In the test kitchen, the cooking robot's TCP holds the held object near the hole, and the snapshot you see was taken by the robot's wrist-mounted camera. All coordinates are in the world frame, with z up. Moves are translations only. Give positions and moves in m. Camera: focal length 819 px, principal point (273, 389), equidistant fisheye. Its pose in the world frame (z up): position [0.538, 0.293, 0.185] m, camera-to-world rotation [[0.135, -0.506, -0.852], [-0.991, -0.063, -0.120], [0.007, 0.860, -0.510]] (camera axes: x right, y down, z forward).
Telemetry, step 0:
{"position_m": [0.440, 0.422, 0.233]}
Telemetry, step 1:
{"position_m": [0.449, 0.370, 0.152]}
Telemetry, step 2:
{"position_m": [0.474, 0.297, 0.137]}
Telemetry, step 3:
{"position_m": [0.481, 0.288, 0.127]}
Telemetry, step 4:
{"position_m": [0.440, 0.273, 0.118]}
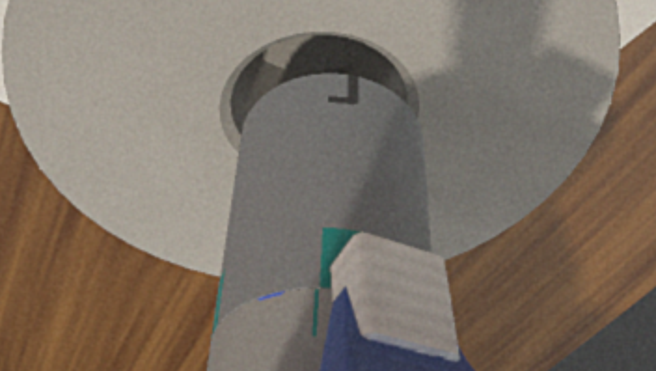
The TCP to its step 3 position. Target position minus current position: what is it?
[0.041, 0.015, 0.009]
